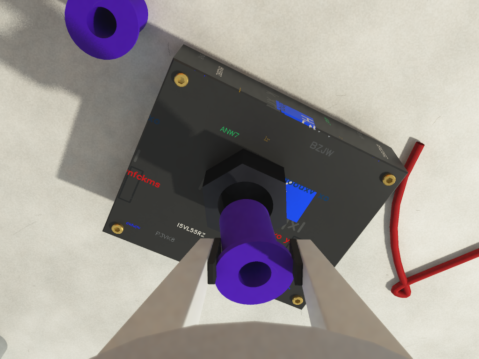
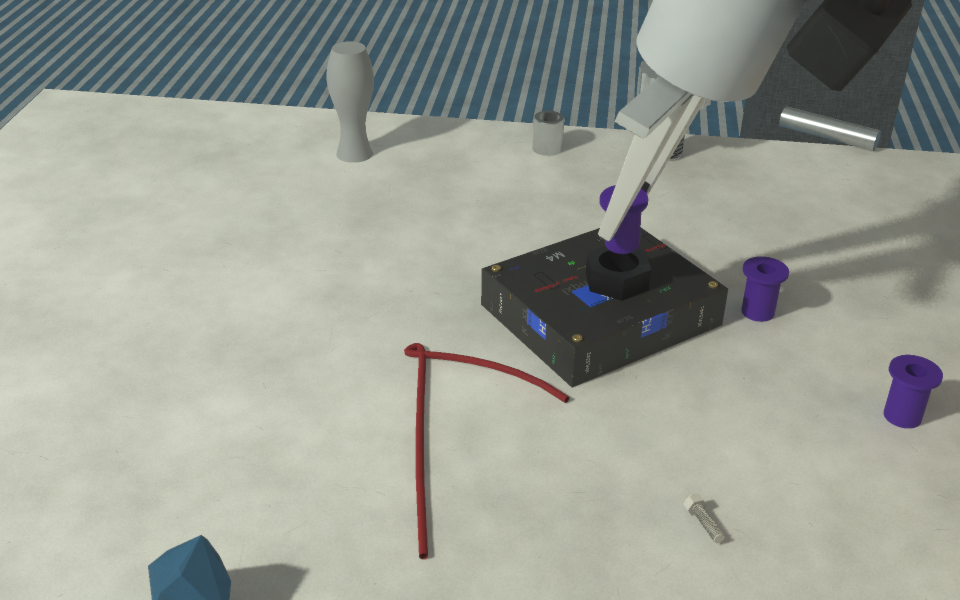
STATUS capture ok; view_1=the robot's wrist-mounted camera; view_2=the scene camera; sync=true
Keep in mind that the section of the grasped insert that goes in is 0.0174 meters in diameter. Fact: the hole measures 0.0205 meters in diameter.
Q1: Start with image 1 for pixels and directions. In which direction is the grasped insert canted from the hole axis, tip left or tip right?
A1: Left
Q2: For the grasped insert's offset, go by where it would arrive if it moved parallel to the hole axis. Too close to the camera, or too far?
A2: Too close.
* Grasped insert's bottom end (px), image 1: x=244, y=220
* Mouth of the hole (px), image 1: x=245, y=205
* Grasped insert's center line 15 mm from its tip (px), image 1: x=249, y=247
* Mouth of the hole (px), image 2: x=618, y=260
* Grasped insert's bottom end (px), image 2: x=622, y=242
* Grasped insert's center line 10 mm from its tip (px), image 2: x=622, y=227
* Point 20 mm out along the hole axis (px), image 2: x=622, y=226
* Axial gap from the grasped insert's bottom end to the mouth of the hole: 10.9 mm
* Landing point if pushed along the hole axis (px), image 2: x=620, y=261
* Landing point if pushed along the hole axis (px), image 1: x=245, y=203
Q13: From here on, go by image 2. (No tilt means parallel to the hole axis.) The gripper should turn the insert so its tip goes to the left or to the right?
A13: So the tip goes to the left.
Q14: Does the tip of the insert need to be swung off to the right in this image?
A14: No.
